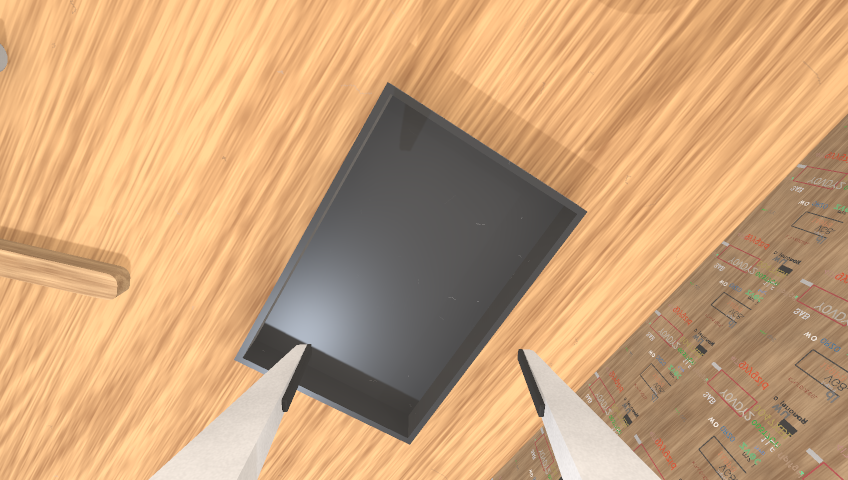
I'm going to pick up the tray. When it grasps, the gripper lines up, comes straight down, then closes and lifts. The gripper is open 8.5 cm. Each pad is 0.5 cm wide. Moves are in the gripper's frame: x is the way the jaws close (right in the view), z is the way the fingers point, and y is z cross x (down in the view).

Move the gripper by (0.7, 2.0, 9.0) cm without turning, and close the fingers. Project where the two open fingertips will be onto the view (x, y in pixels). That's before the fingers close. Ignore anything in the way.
(359, 296) and (494, 299)

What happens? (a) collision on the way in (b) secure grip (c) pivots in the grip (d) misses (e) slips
a

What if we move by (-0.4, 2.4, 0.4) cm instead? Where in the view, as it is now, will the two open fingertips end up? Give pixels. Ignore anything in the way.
(307, 391) and (501, 395)

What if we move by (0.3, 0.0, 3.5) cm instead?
(336, 308) and (509, 312)
